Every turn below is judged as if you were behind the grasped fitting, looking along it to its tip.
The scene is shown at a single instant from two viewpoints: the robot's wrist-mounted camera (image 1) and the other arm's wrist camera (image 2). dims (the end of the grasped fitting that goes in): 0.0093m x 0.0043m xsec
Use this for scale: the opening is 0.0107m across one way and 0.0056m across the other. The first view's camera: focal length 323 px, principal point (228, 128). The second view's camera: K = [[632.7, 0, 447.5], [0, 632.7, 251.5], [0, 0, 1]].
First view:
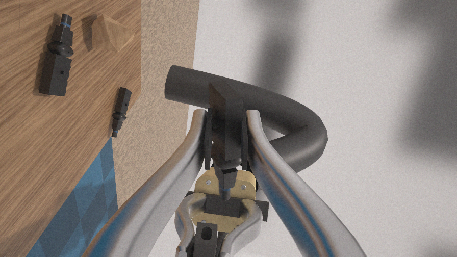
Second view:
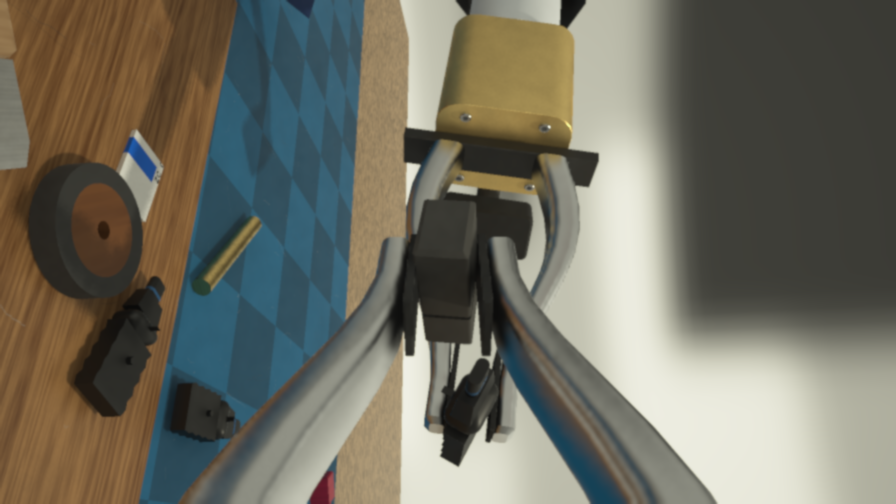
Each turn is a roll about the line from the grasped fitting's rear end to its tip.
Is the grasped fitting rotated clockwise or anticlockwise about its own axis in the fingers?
anticlockwise
